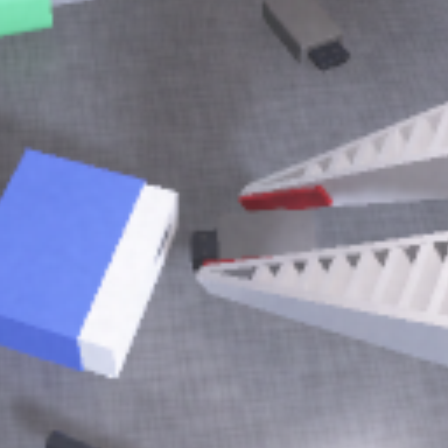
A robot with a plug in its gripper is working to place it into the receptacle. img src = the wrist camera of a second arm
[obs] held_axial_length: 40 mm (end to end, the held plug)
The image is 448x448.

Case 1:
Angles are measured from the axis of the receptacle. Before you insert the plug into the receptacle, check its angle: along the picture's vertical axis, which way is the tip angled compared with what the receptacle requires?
Down

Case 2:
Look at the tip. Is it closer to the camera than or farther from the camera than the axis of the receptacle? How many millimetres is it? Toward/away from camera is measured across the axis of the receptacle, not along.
Unclear from this view: probably between 23.0 mm closer and 4.0 mm farther. I'd look again from closer, or from another side.

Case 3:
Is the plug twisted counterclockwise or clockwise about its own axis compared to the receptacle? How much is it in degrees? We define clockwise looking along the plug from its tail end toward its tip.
Unclear from this view: probably between 19° clockwise and 19° counterclockwise. I'd look again from closer, or from another side.

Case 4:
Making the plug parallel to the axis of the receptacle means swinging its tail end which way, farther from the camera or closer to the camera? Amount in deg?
closer, 2°

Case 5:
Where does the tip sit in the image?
(191, 250)

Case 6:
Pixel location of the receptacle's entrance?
(163, 242)

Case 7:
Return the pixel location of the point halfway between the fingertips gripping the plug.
(227, 237)

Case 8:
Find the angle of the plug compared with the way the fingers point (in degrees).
37°

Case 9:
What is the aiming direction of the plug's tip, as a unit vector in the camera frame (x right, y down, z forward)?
[-0.99, 0.10, 0.10]

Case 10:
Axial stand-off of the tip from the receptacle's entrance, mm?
9.9 mm

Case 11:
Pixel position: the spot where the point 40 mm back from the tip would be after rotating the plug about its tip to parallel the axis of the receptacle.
(311, 282)

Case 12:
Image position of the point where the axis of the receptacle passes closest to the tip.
(191, 250)

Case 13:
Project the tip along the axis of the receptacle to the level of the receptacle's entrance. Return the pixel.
(163, 242)
